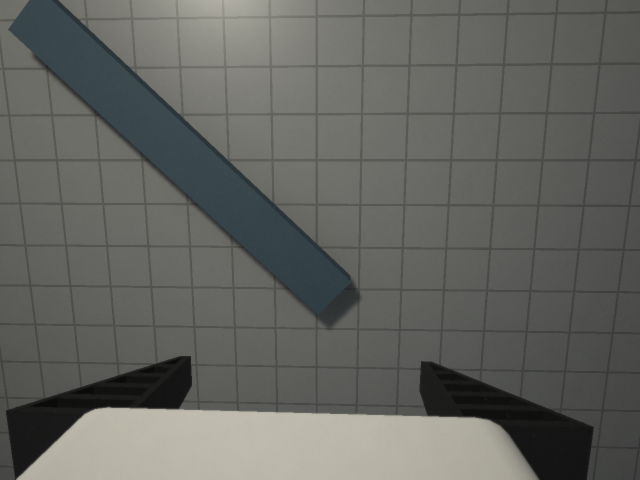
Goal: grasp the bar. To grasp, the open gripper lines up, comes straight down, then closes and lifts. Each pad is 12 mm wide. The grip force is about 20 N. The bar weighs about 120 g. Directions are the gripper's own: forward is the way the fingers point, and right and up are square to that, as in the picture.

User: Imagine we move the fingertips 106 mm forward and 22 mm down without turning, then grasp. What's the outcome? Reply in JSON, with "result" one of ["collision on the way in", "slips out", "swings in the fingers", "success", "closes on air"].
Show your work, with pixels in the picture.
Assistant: Open fingertips: (251, 321) and (383, 324)
Their height above the table: 19 mm
Way in: clear.
Between the pads: nothing. They close 2 mm short of it.
Answer: {"result": "closes on air"}

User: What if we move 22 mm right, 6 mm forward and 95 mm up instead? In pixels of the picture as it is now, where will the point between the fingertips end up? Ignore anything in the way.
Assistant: (369, 116)

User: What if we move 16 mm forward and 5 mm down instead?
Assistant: (307, 364)

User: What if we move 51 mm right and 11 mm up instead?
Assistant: (442, 349)

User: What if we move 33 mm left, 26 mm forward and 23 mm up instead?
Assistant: (233, 294)
